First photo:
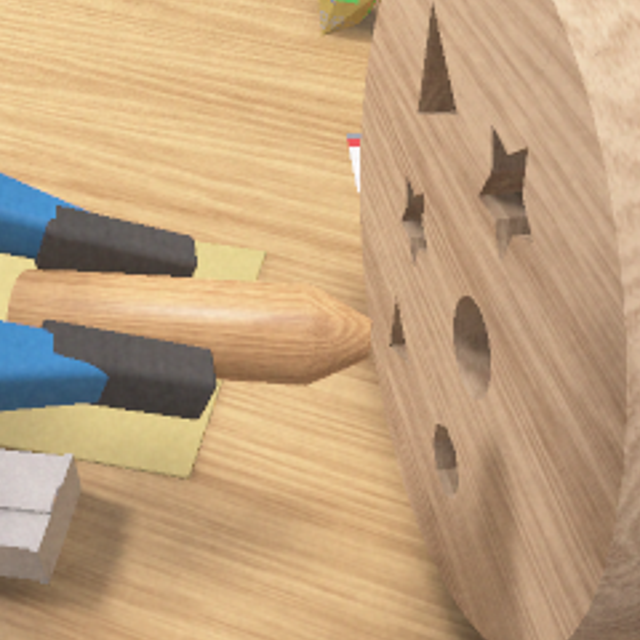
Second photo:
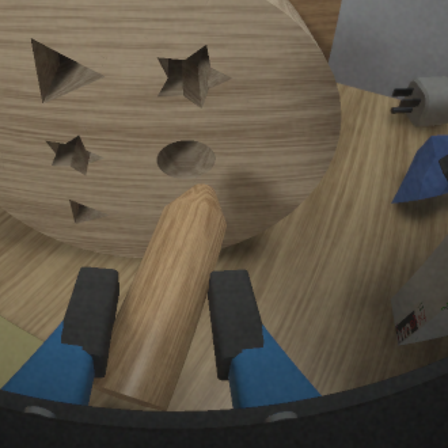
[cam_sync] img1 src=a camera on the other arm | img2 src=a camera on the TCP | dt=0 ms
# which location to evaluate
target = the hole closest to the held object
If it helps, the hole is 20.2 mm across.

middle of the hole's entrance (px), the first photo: [471, 347]
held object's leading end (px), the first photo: [370, 339]
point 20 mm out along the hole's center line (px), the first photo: [369, 360]
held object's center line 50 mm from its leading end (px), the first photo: [95, 321]
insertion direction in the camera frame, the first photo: [0.98, -0.11, 0.14]
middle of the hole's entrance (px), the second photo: [186, 160]
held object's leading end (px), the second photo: [203, 191]
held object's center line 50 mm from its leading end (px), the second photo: [145, 350]
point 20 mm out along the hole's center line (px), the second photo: [187, 206]
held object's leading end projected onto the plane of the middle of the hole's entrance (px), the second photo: [200, 140]
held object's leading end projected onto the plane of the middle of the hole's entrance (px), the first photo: [487, 325]

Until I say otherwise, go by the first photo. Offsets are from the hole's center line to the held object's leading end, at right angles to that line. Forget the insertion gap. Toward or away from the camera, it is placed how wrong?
Too much toward the camera

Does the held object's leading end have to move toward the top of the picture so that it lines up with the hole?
no

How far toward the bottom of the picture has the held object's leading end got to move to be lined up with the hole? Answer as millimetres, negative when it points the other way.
3.8

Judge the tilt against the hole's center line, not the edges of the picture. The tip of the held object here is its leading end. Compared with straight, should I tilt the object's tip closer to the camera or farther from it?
Farther from the camera.

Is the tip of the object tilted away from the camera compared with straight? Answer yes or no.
no

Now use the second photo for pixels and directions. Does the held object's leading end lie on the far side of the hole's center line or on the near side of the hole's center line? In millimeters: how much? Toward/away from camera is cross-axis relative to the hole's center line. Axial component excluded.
near side, 9.6 mm

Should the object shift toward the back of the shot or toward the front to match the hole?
Toward the back

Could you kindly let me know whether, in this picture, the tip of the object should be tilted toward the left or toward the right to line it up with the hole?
The tip should be tilted toward the left.
